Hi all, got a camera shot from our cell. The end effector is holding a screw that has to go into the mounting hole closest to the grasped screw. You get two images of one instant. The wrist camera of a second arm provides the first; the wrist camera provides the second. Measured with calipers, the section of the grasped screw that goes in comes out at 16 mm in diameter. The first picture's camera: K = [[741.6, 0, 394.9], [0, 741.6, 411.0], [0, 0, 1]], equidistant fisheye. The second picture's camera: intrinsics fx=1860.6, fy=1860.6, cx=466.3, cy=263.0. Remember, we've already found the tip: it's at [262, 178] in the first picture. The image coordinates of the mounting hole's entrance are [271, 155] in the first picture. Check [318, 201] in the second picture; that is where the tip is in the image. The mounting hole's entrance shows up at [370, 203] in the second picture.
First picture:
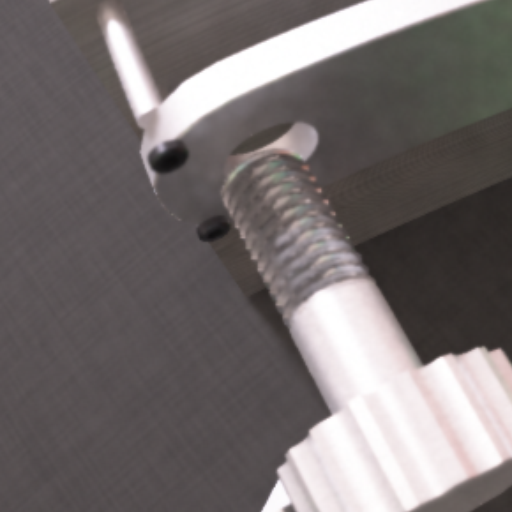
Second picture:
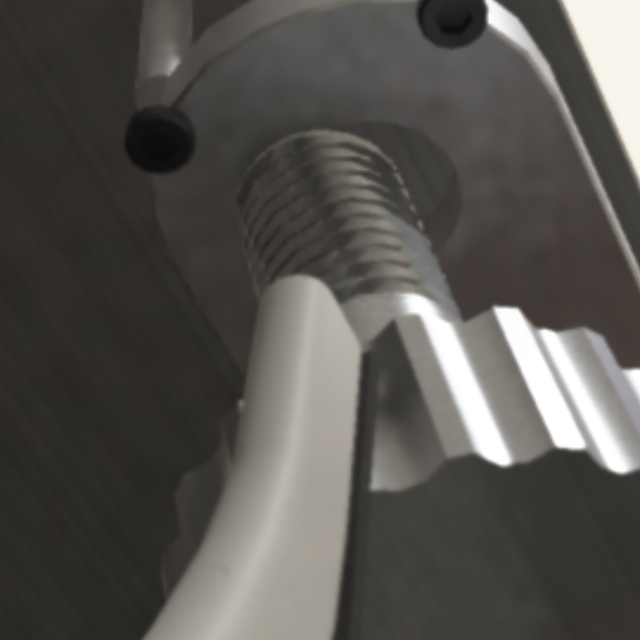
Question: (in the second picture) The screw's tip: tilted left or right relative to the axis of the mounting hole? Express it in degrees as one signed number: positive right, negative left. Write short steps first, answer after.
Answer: Tip at [318, 201]
50 mm back along its center line: [437, 543]
If it were straight, that would be at [350, 560]
The difference has a component of 88.5 px right
At about 14.31 px/mm, that's 88.5 / 14.31 = 6.2 mm
Its tail end leans asin(6.2 / 50) = 7° that way, so its tip points left
Answer: -7
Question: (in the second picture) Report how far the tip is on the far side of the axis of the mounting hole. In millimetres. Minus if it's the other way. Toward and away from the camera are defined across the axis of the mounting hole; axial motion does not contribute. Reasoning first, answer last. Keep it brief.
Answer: The second picture: tip at [318, 201], mounting hole at [370, 203]
The first picture: tip at [262, 178], mounting hole at [271, 155]
Let g be the gap along the axis, d the offset away from the second picture's camera, and s the offset to the right in the second picture
s ≈ -4.8 mm
In the second picture it looks -0.8 mm out along the axis: 0.51 g + 0.86 d + 0.02 s = -0.8
In the first picture it looks 2.9 mm out along the axis: 0.86 g + 0.19 d - 0.47 s = 2.9
Solving: g = 1.1 mm, d = -1.5 mm
Answer: -1.5
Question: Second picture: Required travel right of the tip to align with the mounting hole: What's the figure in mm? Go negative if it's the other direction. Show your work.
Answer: Tip at [318, 201], mounting hole at [370, 203]
Gap along the axis ≈ 1.0 mm
Pushed straight in, it lands at [318, 195]
Its miss has a component of 51.2 px left
Scale that way ≈ 10.75 px/mm
Offset = 51.2 / 10.75 = 4.8 mm
Answer: 4.8
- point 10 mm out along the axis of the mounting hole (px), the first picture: [294, 201]
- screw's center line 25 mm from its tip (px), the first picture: [323, 289]
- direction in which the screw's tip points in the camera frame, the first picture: [-0.46, -0.85, 0.26]
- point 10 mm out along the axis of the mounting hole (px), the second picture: [378, 259]
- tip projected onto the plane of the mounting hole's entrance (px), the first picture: [259, 173]
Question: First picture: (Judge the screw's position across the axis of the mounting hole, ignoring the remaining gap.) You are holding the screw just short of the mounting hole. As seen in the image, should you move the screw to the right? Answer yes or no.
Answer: Yes
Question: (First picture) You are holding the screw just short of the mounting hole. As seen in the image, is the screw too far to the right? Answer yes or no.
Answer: No
